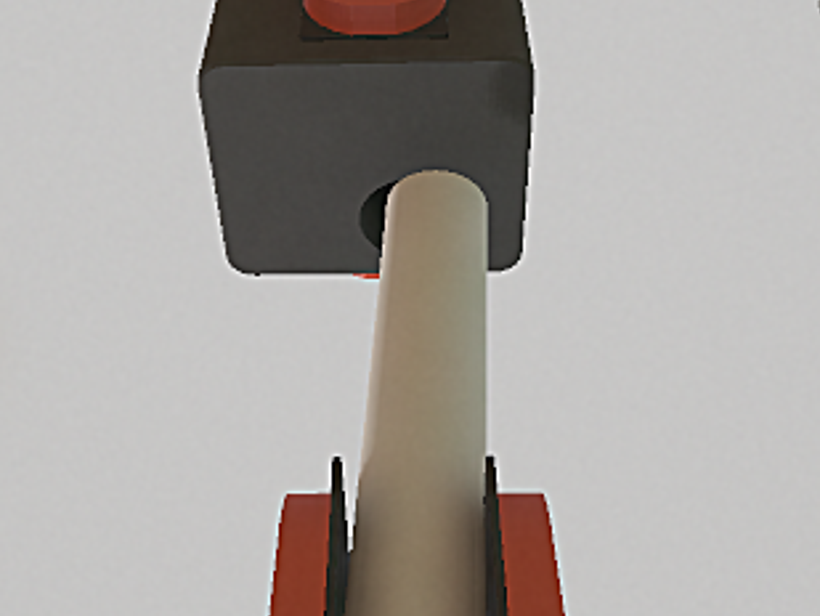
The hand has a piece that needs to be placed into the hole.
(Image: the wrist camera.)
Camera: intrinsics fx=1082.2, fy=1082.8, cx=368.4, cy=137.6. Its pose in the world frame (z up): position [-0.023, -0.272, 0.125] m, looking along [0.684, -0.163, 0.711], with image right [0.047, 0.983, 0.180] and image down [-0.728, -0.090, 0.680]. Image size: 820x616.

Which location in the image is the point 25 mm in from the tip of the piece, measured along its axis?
[428, 363]
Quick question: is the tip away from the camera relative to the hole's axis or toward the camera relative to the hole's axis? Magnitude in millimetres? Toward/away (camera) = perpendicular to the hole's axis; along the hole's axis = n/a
Toward, 9.9 mm
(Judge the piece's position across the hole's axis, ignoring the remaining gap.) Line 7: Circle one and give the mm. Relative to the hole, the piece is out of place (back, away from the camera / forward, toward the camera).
Forward, toward the camera, 9.9 mm
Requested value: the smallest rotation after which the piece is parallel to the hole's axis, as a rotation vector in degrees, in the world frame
[0, 0, -4]
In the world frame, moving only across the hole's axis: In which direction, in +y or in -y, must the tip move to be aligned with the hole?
-y
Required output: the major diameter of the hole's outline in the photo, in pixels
109 px
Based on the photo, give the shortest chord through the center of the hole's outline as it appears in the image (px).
79 px
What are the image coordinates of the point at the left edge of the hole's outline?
[359, 221]
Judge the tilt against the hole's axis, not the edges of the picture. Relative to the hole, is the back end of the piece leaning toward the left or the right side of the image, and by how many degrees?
Toward the left side, 3.9 degrees
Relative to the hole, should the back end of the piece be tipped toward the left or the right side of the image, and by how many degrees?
Toward the right side, 3.9 degrees
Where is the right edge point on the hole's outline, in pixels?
[468, 218]
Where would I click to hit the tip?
[436, 207]
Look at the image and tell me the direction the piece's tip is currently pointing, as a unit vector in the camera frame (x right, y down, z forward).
[0.08, -0.64, 0.76]
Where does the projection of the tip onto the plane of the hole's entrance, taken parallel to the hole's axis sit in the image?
[434, 165]
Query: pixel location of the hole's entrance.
[413, 219]
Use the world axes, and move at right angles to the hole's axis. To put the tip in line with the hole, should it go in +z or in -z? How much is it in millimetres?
+z, 9.4 mm
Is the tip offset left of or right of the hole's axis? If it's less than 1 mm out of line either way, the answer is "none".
Right
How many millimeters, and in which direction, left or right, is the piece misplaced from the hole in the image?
3.2 mm, right
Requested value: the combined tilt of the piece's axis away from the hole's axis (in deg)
4.0 deg
